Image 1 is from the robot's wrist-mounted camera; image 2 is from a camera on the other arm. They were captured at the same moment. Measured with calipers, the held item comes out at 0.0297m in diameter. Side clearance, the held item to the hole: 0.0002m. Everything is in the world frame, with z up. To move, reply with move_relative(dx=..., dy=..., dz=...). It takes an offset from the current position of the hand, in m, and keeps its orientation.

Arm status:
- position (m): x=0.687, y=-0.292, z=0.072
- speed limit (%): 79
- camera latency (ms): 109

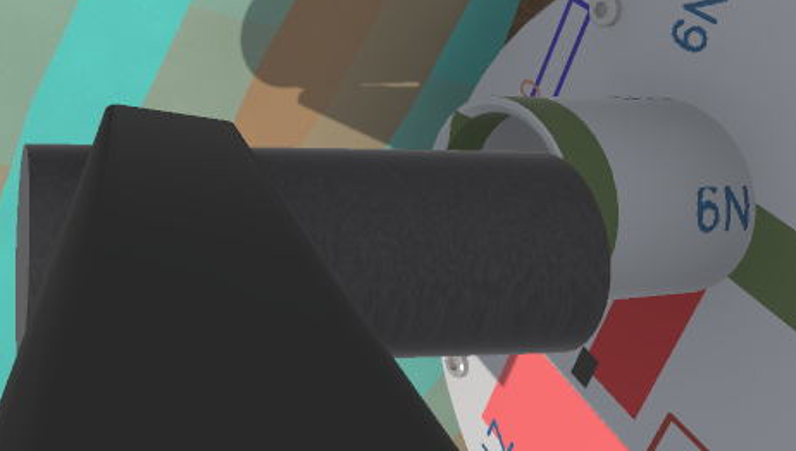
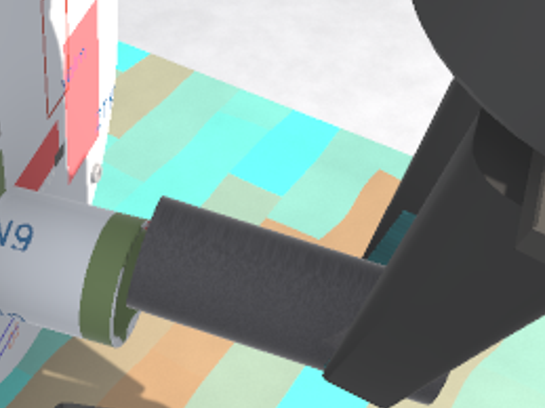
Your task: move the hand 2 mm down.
move_relative(dx=0.000, dy=0.000, dz=-0.002)
